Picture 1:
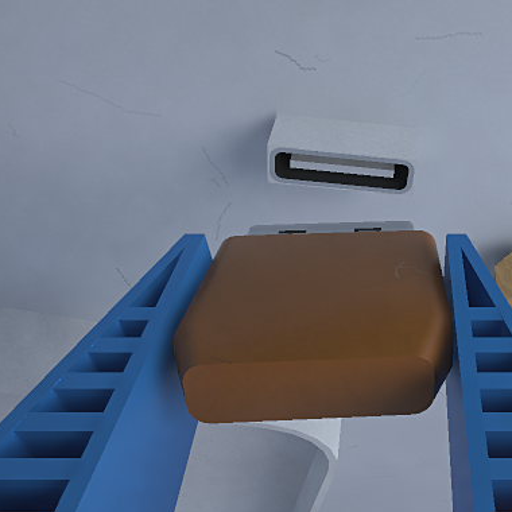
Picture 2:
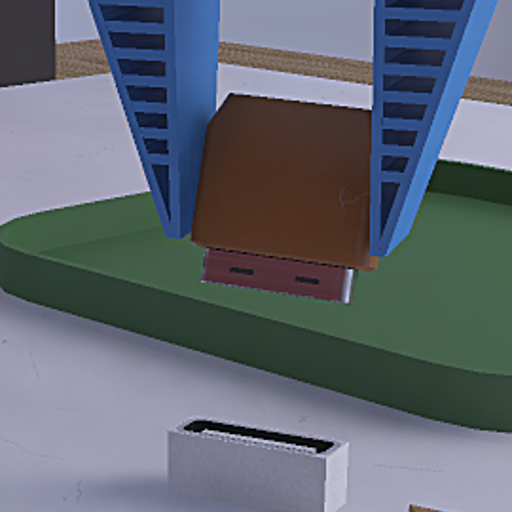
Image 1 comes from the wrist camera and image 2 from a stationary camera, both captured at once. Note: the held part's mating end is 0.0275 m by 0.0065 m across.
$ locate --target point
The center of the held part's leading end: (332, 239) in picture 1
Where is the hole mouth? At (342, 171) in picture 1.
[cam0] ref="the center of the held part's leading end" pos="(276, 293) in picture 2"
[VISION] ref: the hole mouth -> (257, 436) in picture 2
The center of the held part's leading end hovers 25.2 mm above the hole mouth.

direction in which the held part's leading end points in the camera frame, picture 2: [-0.15, 0.98, 0.12]
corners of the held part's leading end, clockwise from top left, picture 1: (247, 224), (414, 219), (414, 253), (251, 259)
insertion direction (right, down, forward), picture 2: [-0.01, 0.93, 0.37]
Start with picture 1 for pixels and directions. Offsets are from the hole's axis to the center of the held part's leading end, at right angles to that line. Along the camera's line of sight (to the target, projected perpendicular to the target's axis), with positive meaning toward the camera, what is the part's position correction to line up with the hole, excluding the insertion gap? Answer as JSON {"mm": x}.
{"mm": -5.8}
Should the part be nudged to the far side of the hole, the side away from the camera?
Yes
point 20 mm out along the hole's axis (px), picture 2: (260, 329)
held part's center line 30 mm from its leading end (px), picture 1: (314, 368)
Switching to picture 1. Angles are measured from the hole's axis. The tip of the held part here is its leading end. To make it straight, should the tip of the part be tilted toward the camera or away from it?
The tip should be tilted 17° toward the camera.
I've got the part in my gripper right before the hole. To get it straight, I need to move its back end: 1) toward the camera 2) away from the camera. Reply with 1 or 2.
2
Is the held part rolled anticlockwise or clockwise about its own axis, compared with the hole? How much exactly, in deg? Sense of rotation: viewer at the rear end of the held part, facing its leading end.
anticlockwise, 7 deg
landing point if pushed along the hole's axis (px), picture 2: (272, 427)
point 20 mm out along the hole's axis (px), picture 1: (332, 240)
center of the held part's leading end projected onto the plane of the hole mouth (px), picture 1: (345, 149)
